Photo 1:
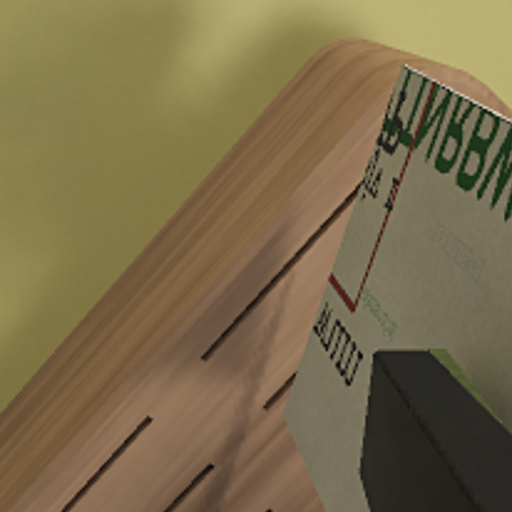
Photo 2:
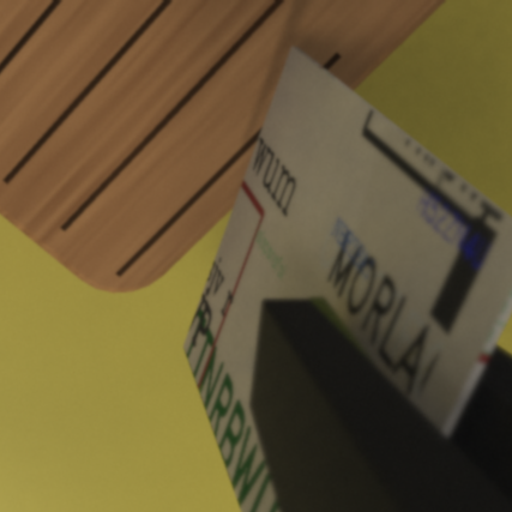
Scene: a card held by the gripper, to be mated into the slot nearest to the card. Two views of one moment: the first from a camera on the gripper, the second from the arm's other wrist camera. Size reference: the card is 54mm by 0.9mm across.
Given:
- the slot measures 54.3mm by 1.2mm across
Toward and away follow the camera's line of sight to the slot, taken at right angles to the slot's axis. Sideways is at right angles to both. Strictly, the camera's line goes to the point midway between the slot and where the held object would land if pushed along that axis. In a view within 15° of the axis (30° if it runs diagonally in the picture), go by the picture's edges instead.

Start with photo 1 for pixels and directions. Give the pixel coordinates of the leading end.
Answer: (341, 249)

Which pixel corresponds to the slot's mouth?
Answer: (318, 234)

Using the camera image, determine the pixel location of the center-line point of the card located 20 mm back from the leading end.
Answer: (374, 291)

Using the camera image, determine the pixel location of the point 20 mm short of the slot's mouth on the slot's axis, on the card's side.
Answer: (354, 267)

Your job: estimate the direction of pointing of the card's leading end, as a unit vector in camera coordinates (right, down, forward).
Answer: [-0.01, -0.40, 0.92]

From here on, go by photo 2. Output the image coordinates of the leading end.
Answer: (236, 206)

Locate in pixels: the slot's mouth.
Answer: (222, 171)

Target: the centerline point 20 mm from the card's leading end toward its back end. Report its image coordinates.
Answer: (262, 249)

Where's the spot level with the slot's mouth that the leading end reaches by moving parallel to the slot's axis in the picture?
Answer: (224, 177)

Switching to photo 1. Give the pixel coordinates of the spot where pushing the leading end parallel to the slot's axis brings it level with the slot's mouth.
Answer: (315, 226)

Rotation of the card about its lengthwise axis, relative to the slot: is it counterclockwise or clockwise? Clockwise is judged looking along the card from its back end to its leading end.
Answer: Counterclockwise

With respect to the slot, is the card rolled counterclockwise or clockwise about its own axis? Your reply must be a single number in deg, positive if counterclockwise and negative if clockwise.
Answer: 26

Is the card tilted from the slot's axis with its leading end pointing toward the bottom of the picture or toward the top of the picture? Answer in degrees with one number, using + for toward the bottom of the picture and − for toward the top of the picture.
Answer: -1

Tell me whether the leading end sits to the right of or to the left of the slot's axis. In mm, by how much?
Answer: 0.5 mm left

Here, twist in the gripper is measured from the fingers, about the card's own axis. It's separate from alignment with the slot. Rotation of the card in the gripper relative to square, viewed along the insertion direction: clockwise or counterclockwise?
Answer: Clockwise

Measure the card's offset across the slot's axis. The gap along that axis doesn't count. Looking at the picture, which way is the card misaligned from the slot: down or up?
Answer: Up

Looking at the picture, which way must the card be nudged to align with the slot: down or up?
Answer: Down

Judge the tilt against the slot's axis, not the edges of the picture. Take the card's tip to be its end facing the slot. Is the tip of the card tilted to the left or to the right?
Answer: The tip is tilted to the right.

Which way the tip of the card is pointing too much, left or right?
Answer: It points too much to the right.
